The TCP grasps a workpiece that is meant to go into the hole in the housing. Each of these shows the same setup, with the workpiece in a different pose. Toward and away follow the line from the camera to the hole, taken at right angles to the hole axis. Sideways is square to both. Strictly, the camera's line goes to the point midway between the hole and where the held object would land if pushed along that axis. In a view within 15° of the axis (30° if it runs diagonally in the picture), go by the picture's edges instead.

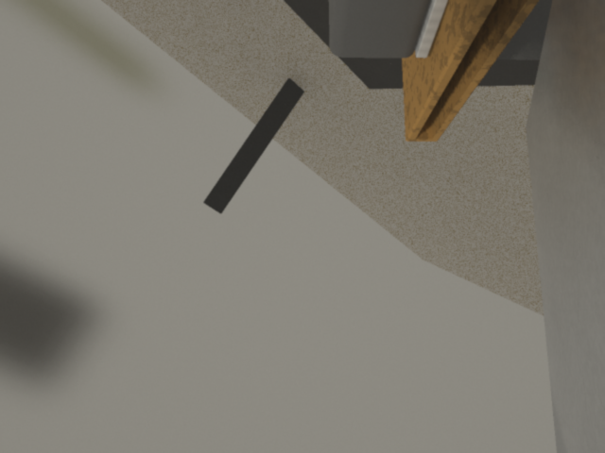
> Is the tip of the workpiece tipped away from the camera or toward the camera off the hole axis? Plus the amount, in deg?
0.0°

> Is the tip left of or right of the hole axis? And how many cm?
1.00 cm right

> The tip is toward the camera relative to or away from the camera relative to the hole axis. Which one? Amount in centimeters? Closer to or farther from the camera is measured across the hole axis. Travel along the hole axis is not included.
1.21 cm toward

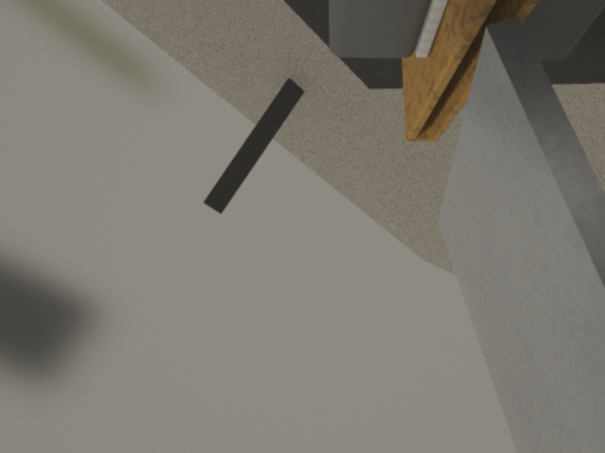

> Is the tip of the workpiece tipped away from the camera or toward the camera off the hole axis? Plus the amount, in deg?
3.9° away

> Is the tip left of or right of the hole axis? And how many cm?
0.18 cm left

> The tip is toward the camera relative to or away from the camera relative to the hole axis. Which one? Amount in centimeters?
0.16 cm toward

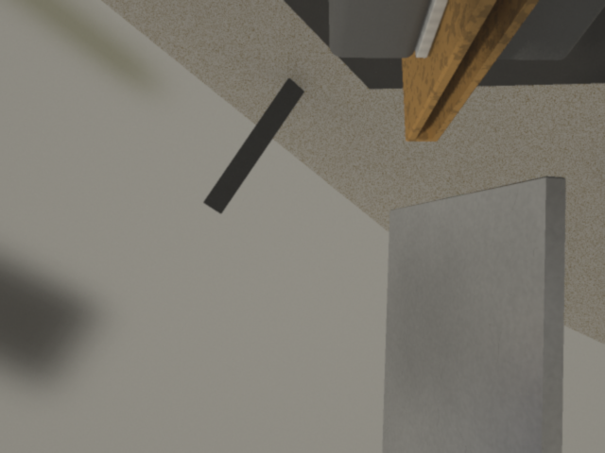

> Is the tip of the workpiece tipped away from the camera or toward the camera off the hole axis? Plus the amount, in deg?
6.9° toward

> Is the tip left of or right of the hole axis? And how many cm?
0.41 cm left

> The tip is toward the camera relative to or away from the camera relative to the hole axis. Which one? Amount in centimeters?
1.64 cm away

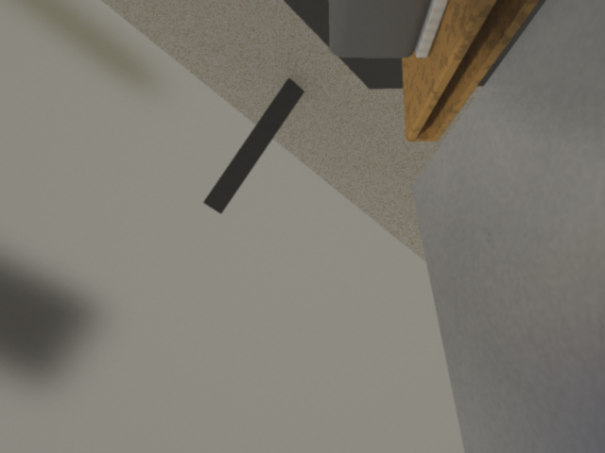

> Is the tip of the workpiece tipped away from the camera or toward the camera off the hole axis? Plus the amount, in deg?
10.7° away

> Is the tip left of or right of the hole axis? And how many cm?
0.44 cm right

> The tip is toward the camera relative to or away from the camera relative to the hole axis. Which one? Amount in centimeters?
1.21 cm toward

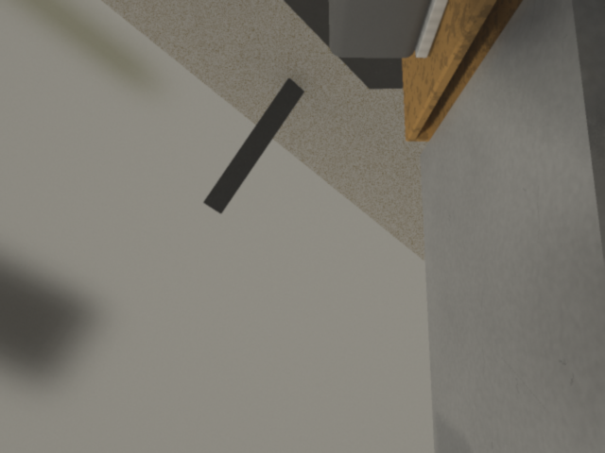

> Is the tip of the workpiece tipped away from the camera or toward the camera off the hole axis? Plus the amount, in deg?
0.2° away

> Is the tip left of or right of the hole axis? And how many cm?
0.02 cm right

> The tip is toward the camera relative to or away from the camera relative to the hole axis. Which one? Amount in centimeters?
0.01 cm away

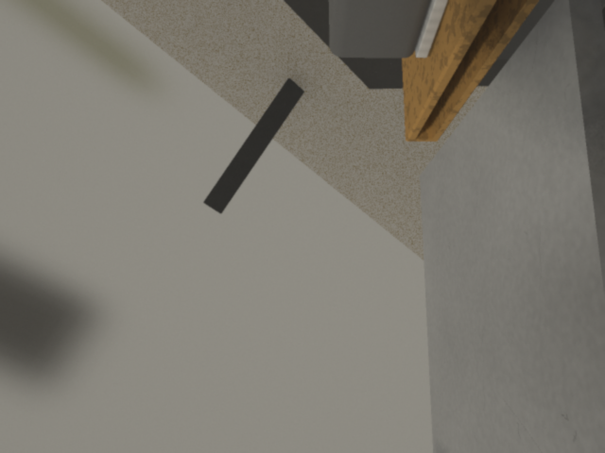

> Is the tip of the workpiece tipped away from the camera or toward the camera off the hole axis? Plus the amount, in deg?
0.0°

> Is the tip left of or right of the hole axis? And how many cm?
0.00 cm

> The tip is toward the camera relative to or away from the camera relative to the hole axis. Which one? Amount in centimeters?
0.00 cm

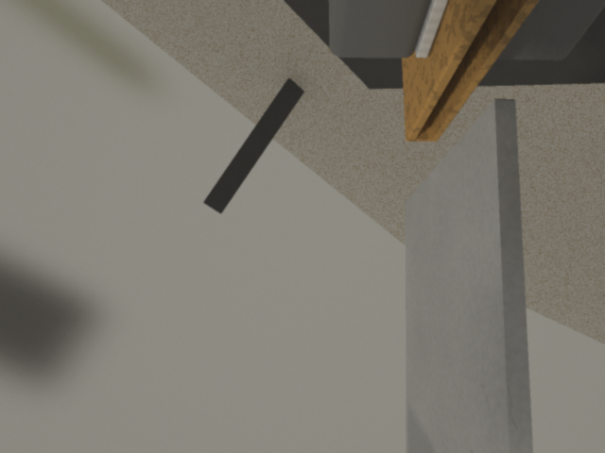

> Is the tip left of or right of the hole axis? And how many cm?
0.47 cm left

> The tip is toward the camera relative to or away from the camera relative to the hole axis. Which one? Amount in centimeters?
1.84 cm away

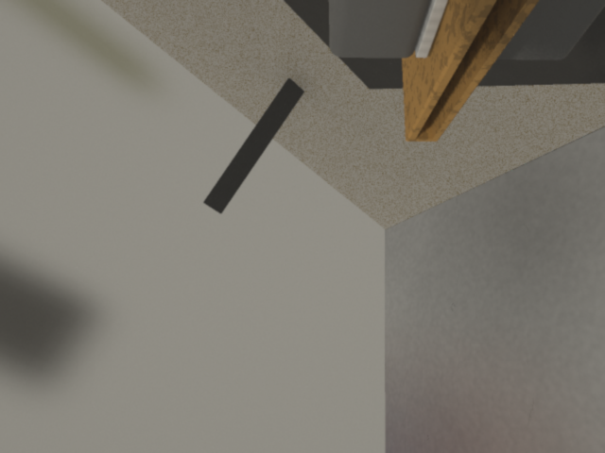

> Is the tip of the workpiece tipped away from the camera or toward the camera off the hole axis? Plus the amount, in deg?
9.2° away

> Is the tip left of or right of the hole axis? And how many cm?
0.34 cm right

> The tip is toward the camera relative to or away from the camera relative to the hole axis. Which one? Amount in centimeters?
0.18 cm away
